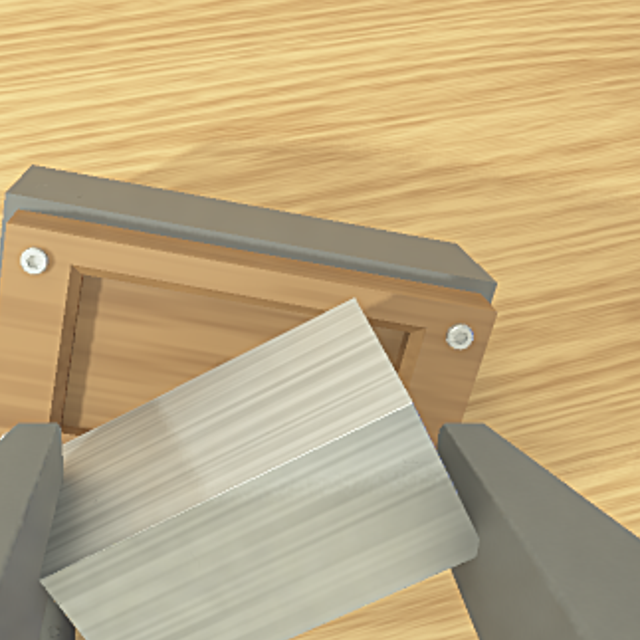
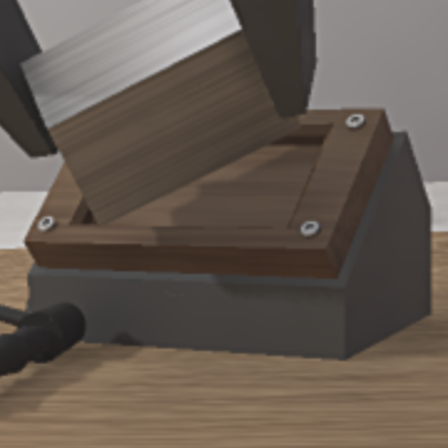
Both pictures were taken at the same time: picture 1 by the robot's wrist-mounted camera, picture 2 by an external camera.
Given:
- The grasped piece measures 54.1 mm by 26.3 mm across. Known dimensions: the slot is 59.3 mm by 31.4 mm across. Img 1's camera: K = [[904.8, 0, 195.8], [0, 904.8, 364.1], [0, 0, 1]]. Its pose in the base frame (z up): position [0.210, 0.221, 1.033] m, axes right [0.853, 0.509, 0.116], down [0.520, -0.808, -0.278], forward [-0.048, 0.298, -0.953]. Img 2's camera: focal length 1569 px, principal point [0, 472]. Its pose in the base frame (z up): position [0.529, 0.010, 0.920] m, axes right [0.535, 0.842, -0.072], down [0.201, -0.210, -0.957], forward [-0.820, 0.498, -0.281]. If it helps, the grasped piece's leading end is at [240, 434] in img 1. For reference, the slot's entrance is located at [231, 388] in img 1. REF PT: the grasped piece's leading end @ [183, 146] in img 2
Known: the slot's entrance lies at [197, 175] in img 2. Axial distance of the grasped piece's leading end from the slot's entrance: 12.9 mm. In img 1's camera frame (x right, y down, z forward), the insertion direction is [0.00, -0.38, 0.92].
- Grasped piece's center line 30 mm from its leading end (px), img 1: [259, 541]
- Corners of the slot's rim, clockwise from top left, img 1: [80, 277], [412, 336], [367, 488], [57, 437]
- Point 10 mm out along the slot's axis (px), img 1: [233, 411]
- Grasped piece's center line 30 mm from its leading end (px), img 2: [144, 59]
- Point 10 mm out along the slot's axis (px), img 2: [184, 147]
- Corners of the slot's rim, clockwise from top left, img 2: [120, 133], [324, 129], [284, 222], [77, 219]
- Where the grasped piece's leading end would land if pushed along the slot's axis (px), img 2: [200, 182]
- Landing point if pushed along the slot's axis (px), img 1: [237, 402]

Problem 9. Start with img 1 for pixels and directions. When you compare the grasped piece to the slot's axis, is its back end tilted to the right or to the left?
Right

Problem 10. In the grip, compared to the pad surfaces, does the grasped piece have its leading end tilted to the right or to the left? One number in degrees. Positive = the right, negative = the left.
-2

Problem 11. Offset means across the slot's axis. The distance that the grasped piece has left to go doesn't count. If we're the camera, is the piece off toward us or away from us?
away from us

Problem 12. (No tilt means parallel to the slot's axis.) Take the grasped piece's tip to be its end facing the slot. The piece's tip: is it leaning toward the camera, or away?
toward

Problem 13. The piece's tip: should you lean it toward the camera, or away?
away

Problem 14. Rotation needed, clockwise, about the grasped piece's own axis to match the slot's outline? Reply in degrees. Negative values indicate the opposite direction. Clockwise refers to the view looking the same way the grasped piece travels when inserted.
39

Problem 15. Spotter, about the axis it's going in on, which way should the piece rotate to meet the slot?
Clockwise

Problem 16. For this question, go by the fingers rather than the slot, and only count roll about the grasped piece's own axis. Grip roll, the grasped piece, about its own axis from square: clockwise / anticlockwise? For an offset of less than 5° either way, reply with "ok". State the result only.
Anticlockwise

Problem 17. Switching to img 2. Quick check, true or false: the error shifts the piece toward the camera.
True

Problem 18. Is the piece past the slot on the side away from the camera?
No

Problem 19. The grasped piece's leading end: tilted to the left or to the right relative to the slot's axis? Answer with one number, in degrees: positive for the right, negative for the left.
-1

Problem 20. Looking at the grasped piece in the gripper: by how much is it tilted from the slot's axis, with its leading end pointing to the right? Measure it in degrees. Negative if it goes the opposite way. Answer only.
-1
